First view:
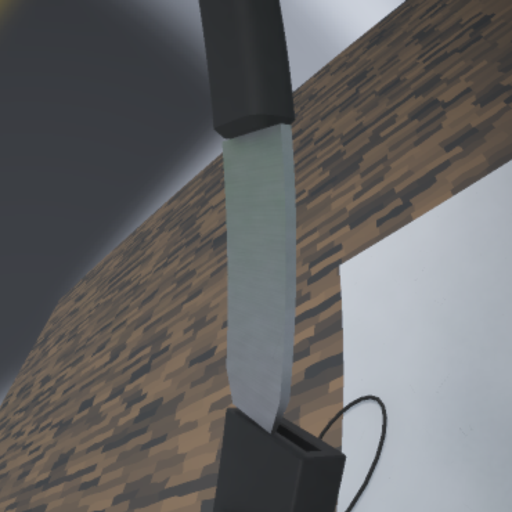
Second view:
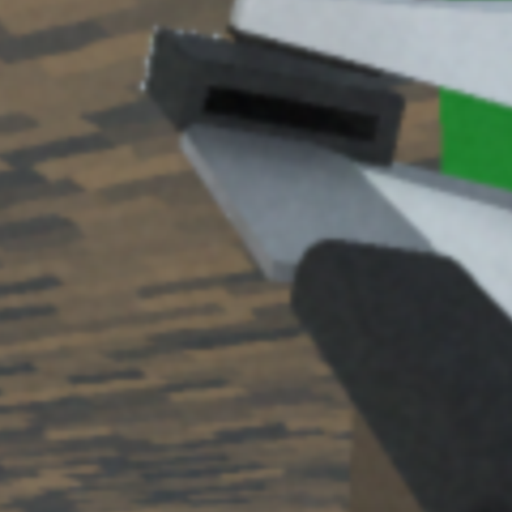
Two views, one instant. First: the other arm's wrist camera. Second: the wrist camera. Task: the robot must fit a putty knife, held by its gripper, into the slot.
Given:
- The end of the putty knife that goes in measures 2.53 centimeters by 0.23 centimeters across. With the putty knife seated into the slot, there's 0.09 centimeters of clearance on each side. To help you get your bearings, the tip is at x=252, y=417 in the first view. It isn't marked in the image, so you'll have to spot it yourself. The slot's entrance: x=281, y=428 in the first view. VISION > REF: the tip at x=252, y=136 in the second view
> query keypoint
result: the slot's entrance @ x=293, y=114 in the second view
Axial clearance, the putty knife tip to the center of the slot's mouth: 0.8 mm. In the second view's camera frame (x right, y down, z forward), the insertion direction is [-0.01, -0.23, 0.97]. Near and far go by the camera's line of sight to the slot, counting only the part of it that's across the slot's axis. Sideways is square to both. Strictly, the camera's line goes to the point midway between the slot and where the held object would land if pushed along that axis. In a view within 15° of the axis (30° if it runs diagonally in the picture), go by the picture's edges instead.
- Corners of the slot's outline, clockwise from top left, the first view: x=245, y=411, x=260, y=410, x=323, y=449, x=307, y=450
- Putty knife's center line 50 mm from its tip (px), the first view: x=256, y=182
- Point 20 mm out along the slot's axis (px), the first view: x=292, y=335
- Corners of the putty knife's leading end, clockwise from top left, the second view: x=193, y=123, x=311, y=142, x=309, y=149, x=192, y=130
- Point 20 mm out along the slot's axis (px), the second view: x=324, y=139
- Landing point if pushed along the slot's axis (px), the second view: x=251, y=135
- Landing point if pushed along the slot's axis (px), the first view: x=252, y=421
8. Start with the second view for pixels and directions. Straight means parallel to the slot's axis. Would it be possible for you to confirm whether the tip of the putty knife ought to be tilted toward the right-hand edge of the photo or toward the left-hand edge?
It ought to be tilted toward the right-hand edge.
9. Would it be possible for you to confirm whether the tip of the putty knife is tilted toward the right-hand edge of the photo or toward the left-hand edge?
It is tilted toward the left-hand edge.
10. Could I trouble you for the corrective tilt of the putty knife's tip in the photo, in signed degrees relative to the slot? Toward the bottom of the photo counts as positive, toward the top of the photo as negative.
+5°
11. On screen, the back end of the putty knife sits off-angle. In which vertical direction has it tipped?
Down
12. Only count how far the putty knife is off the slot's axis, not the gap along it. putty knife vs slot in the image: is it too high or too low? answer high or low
low
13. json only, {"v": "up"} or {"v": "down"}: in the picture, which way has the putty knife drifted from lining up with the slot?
{"v": "down"}
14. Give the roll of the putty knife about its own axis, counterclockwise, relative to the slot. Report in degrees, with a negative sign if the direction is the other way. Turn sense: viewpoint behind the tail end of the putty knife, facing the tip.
0
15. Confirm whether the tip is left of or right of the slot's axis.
Left
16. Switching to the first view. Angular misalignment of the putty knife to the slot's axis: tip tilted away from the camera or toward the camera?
Away
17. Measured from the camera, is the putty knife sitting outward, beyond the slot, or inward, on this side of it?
Outward
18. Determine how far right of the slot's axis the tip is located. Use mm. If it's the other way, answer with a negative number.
-7
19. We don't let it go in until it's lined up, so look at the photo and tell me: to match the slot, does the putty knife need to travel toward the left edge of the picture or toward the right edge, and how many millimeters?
Toward the right edge, 7 mm
